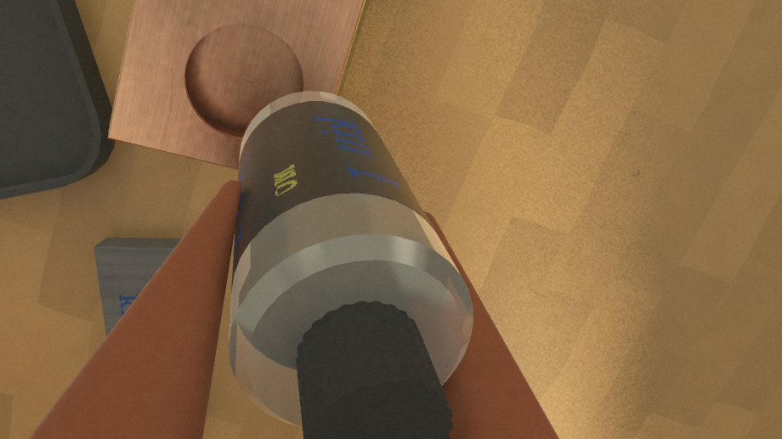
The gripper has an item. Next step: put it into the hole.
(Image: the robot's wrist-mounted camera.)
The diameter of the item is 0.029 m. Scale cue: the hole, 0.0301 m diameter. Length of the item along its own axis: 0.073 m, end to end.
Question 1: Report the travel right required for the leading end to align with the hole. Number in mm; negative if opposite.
-13.6
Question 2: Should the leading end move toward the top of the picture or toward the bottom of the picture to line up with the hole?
up
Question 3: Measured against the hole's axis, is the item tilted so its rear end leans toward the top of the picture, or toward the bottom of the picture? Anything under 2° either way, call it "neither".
down
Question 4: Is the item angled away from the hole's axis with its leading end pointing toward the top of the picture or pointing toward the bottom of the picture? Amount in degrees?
5° up
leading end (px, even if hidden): (311, 155)
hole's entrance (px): (245, 83)
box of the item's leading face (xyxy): [250, 98, 369, 207]
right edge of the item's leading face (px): (369, 151)
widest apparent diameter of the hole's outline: 122 px
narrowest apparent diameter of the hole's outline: 113 px
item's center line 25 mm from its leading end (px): (324, 209)
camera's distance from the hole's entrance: 15.2 cm
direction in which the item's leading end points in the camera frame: [-0.24, -0.43, 0.87]
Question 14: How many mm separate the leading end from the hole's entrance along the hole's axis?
Unclear from nearly end-on: about 35 to 51 mm. A side view would settle it.
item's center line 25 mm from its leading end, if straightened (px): (322, 197)
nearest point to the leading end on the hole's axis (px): (240, 114)
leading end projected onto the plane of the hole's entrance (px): (300, 116)
